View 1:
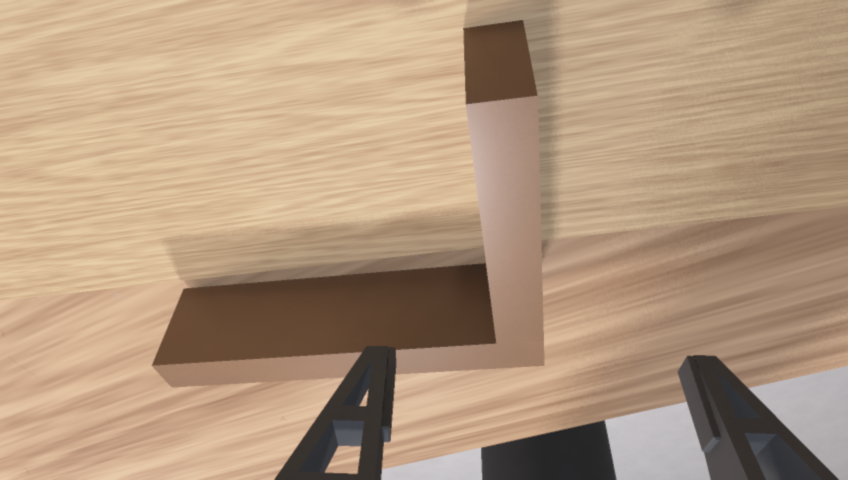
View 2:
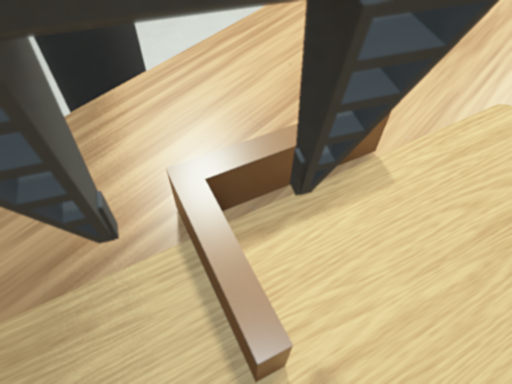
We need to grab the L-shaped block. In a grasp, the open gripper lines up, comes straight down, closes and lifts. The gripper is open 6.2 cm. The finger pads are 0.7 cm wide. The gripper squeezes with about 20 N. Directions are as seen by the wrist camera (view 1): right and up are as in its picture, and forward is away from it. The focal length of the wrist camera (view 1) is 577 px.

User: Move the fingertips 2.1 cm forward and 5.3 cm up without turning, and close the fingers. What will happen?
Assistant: It's held firmly, and lifts cleanly.

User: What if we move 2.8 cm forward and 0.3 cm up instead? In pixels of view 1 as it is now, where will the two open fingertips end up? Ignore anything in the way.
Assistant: (401, 322) and (634, 328)
